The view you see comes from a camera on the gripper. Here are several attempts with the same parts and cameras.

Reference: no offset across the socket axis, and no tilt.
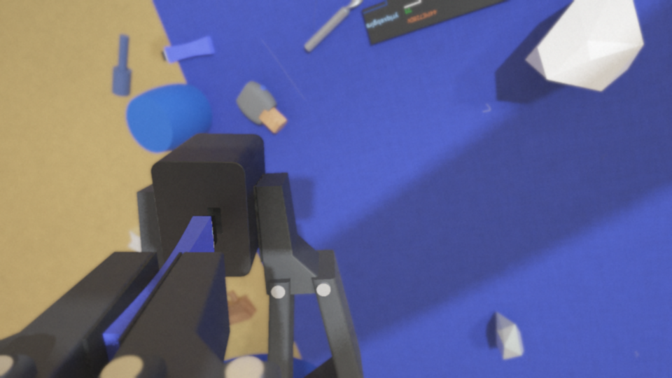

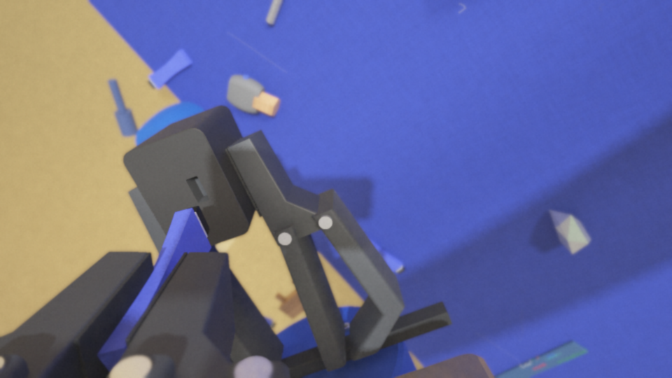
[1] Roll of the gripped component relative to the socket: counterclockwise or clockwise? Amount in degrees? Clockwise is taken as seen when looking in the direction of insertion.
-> 5° clockwise

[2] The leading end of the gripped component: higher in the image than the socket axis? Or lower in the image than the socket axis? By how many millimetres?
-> 3.1 mm lower
